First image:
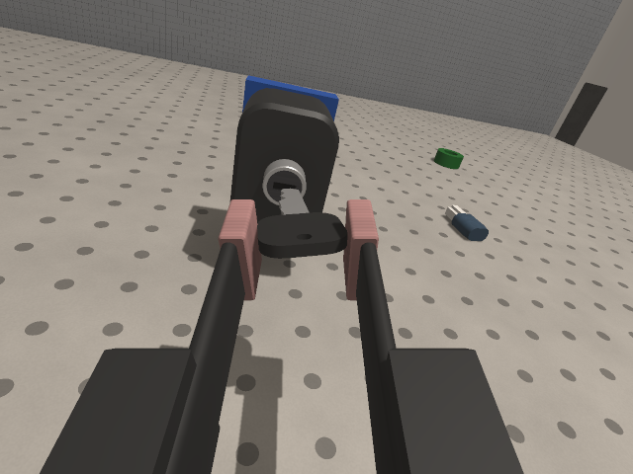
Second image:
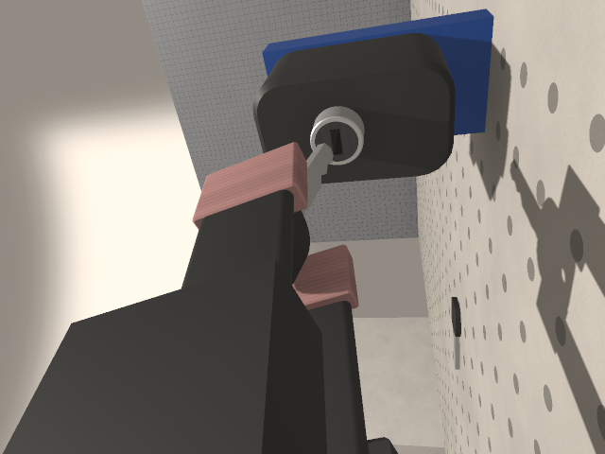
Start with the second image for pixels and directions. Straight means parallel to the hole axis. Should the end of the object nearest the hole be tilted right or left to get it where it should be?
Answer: left
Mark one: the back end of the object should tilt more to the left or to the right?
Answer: right
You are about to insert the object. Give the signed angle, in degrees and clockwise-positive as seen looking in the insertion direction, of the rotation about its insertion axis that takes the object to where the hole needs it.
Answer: +12.3°
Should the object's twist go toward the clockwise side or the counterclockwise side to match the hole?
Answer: clockwise
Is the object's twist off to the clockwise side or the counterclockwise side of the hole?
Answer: counterclockwise
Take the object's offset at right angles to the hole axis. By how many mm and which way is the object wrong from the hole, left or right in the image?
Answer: 1.9 mm left
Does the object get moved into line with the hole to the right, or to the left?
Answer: right
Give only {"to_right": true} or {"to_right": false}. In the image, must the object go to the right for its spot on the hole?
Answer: {"to_right": true}
